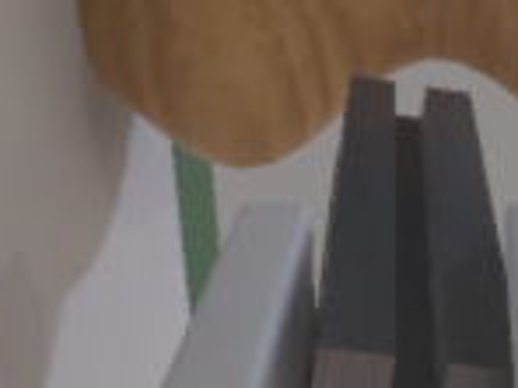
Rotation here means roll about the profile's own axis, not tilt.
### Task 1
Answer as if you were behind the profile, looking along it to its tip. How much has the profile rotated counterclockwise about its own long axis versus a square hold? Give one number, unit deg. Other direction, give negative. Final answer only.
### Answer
-10
